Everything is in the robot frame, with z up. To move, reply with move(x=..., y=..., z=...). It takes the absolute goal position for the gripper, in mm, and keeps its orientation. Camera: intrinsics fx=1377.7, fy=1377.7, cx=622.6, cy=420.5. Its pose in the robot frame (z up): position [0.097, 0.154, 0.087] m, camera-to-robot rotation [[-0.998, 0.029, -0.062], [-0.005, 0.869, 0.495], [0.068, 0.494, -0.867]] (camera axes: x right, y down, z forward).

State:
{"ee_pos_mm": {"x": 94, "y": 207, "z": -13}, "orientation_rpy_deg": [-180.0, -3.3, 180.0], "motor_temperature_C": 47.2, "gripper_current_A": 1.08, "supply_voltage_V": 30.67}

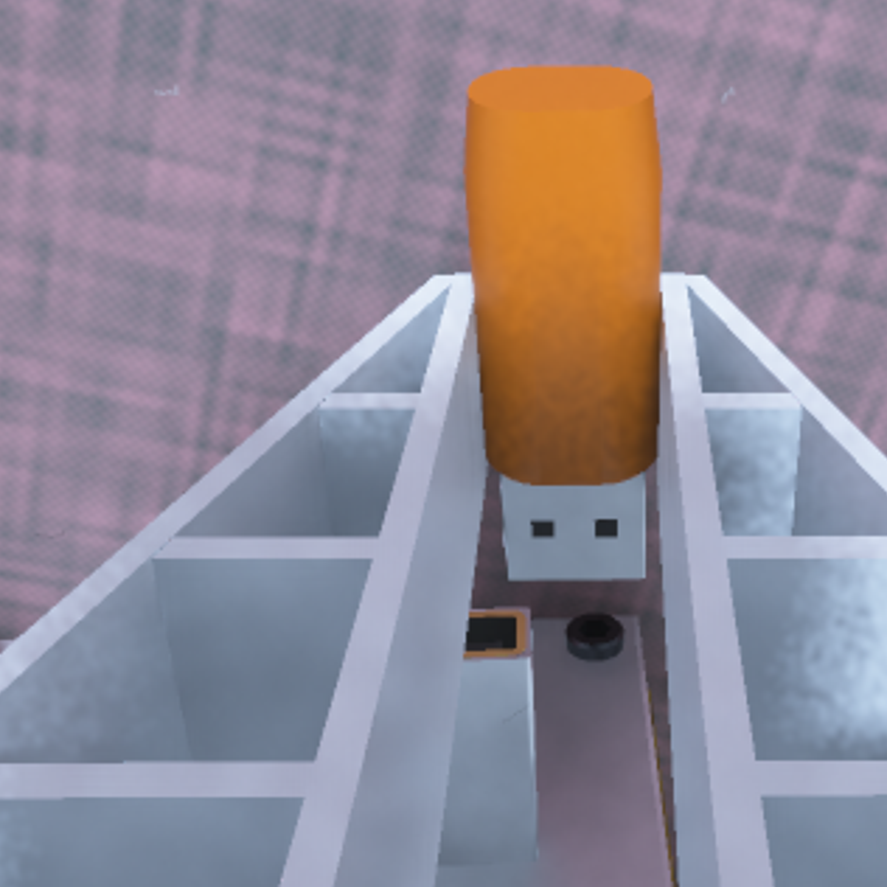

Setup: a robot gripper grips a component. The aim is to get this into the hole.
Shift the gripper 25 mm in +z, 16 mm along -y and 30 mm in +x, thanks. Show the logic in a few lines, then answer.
Now at {"x": 94, "y": 207, "z": -13}
Move by {"x": 30, "y": -16, "z": 25}
x: 94 + 30 = 124
y: 207 - 16 = 191
z: -13 + 25 = 12
Answer: move(x=124, y=191, z=12)
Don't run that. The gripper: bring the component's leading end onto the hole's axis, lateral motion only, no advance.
move(x=106, y=207, z=-13)
